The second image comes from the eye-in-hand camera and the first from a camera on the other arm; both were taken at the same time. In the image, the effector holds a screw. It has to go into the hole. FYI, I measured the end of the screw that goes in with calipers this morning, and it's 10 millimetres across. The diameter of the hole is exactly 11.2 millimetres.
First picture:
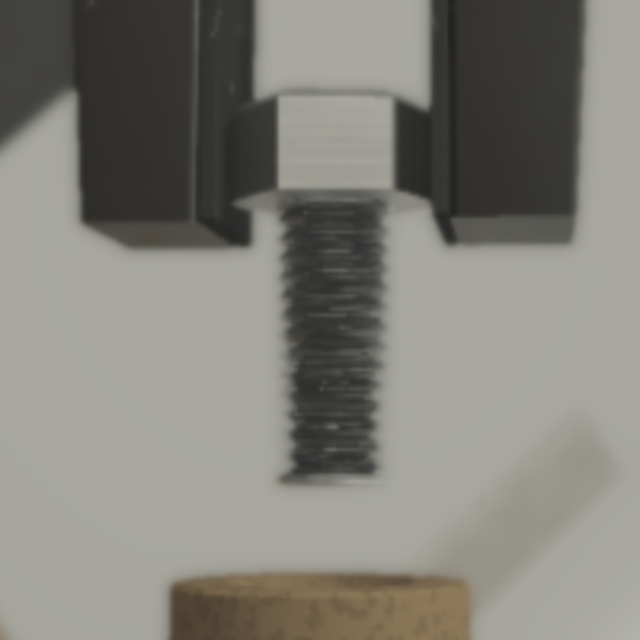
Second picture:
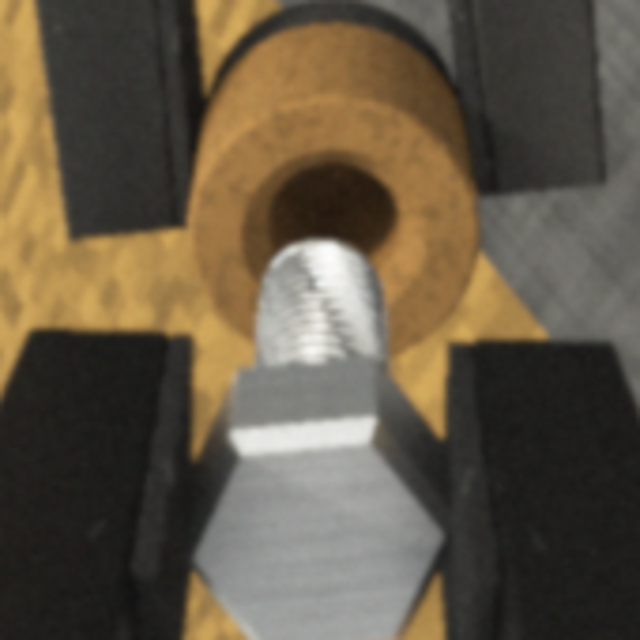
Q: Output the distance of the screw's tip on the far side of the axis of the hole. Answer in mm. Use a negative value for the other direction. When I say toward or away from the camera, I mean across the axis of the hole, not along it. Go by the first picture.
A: 1.2
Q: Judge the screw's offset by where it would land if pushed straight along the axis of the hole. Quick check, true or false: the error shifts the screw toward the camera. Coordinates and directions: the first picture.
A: False
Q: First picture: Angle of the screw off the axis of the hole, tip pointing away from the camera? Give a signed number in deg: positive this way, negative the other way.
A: 0
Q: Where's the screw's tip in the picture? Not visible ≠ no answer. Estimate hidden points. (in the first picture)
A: [333, 485]
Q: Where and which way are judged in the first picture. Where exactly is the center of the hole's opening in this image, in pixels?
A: [320, 580]
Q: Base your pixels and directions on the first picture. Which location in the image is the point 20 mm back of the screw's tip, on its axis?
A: [333, 241]
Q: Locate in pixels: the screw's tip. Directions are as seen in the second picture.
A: [322, 295]
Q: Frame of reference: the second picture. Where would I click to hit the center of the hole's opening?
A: [333, 236]
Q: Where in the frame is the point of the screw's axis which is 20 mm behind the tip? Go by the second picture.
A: [320, 441]
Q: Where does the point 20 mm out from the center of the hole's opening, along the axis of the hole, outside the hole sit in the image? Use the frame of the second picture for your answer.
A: [334, 365]
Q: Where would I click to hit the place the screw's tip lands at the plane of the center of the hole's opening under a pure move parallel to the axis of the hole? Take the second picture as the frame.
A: [322, 250]
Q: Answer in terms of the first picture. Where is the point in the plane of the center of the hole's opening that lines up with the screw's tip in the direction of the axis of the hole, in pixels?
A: [333, 579]
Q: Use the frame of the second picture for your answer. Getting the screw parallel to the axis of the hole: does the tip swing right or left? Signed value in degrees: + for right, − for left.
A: 0
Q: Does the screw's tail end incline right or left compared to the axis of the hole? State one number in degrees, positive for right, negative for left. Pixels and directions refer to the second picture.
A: 0
